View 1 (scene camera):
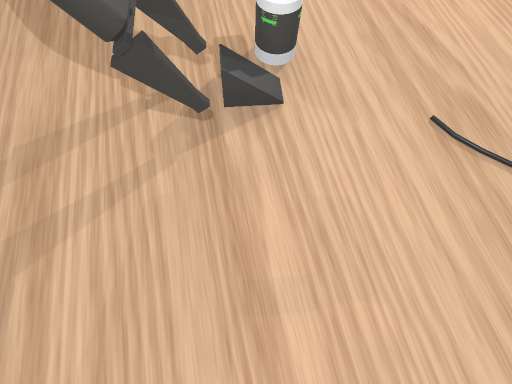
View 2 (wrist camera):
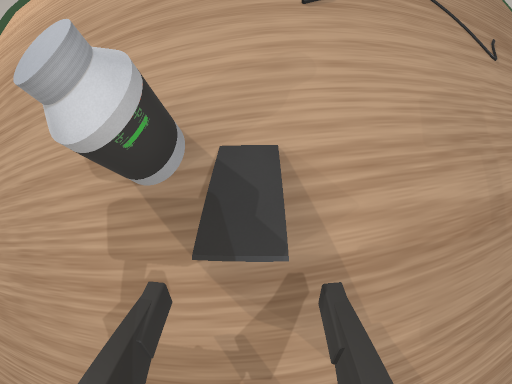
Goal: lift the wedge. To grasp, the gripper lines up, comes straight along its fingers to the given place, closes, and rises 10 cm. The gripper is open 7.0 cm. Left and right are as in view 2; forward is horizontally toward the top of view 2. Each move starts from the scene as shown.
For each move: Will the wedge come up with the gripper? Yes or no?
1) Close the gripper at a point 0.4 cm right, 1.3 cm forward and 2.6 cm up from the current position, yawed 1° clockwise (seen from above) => No
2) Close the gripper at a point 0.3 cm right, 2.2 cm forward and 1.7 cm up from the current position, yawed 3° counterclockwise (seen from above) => Yes
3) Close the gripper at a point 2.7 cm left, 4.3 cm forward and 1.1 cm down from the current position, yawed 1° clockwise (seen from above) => No
